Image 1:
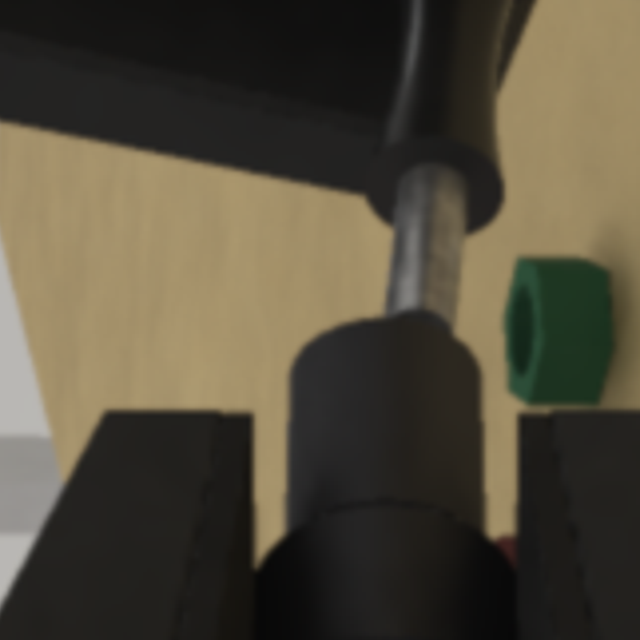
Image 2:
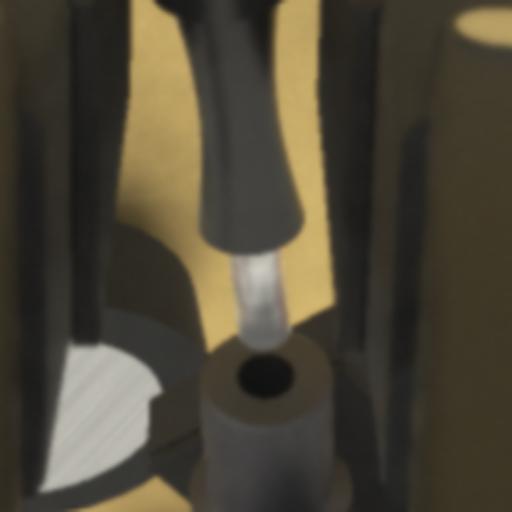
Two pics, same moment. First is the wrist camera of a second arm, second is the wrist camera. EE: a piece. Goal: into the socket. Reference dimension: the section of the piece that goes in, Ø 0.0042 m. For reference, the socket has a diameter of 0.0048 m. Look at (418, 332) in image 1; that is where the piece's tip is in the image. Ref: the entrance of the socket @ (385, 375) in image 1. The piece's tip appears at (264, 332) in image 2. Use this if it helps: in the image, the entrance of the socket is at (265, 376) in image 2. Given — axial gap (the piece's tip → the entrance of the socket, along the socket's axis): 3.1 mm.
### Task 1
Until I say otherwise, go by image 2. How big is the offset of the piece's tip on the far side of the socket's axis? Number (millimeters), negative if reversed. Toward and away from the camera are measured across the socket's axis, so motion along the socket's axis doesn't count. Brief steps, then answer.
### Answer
Image 2: tip at (264, 332), socket at (265, 376)
Image 1: tip at (418, 332), socket at (385, 375)
Let g be the gap along the axis, d the offset away from image 2's camera, and s the offset to the right in image 2
s ≈ 0.1 mm
In image 2 it looks 3.4 mm out along the axis: 0.65 g + 0.76 d = 3.4
In image 1 it looks 1.8 mm across the axis (right is positive): 1.0 d + 0.01 s = 1.8
Solving: g = 3.1 mm, d = 1.8 mm
=> 1.8

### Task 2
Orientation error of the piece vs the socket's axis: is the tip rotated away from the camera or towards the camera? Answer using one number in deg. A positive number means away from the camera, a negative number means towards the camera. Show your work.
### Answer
If it were straight, the piece would be seen about 41° from end-on
It's seen about 47° from end-on
Its back end leans 47 - 41 = 6° away from the camera, so its tip points towards the camera
=> -6

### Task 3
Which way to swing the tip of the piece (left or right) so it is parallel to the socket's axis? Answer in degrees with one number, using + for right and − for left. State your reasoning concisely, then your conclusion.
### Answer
Tip at (264, 332)
30 mm back along its center line: (229, 29)
If it were straight, that would be at (253, 50)
The difference has a component of 23.4 px left
At about 13.73 px/mm, that's 23.4 / 13.73 = 1.7 mm
Its back end leans asin(1.7 / 30) = 3° that way, so its tip points right
=> -3
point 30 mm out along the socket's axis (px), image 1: (385, 6)
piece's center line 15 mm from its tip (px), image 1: (438, 153)
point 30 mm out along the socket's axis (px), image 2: (254, 99)
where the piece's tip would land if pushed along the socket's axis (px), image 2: (265, 358)
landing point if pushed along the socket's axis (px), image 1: (418, 375)

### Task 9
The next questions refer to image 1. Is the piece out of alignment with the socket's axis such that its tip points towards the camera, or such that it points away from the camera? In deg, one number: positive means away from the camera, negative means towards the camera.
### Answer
-3

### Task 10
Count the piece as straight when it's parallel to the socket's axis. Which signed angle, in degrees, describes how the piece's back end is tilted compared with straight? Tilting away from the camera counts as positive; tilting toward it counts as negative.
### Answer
+3°

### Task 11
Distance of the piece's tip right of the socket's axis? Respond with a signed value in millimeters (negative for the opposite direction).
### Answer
1.8
